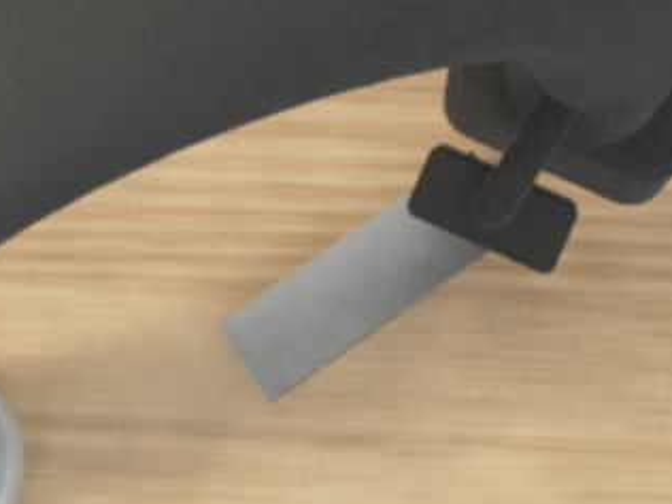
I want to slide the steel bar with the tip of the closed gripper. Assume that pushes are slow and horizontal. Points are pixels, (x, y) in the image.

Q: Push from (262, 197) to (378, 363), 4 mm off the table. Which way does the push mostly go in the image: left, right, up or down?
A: down

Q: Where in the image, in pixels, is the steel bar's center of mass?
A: (372, 276)

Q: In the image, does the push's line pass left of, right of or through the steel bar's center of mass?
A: Left of it

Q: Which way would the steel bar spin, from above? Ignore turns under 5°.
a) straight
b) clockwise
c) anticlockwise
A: c
